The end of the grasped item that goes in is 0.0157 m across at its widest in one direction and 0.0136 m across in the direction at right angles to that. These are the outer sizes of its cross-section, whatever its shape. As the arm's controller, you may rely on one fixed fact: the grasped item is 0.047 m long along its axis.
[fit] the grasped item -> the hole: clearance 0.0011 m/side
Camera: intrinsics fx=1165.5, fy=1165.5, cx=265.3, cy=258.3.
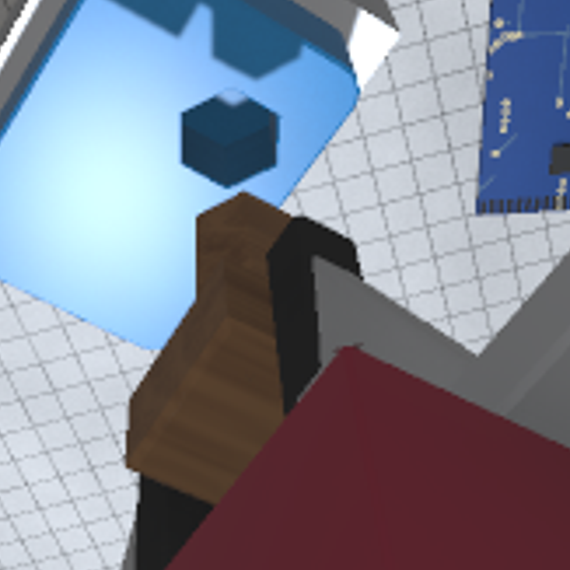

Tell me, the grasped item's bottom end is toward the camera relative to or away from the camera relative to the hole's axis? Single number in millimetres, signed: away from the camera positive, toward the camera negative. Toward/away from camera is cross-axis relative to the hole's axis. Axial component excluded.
0.1
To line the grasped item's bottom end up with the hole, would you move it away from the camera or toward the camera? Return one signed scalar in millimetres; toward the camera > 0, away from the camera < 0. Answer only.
0.1
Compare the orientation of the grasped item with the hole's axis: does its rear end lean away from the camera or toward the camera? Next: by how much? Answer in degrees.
4° toward
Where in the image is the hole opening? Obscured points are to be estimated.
[229, 139]
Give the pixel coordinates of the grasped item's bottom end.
[243, 240]
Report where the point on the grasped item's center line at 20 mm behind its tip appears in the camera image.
[250, 312]
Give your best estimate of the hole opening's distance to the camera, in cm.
19.4 cm
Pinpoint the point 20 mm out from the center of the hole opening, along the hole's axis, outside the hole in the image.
[234, 198]
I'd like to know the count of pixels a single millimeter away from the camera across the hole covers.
5.4
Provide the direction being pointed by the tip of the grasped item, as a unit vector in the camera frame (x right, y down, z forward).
[-0.06, -0.47, 0.88]
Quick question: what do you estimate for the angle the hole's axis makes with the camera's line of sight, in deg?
26
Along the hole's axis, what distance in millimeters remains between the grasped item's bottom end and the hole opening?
32.3 mm
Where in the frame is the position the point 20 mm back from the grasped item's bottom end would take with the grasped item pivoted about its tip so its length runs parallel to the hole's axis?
[250, 321]
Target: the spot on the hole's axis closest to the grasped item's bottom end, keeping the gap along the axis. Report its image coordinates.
[237, 240]
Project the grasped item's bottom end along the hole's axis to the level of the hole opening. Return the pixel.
[234, 139]
